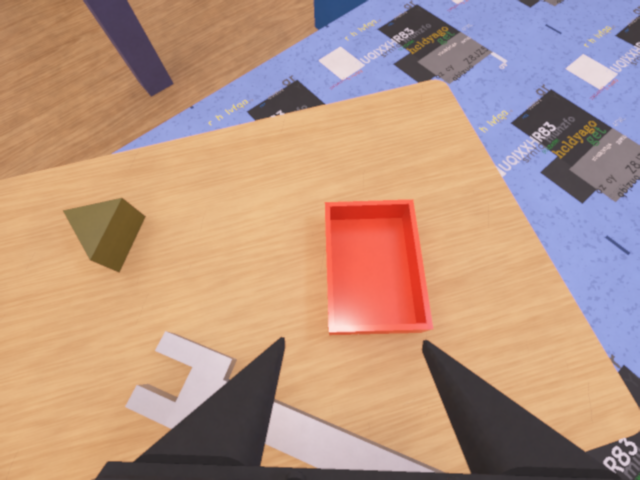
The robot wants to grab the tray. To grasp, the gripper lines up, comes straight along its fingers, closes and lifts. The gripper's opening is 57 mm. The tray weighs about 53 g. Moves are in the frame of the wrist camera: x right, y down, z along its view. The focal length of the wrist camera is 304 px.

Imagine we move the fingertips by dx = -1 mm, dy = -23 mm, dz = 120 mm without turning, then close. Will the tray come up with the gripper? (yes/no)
yes
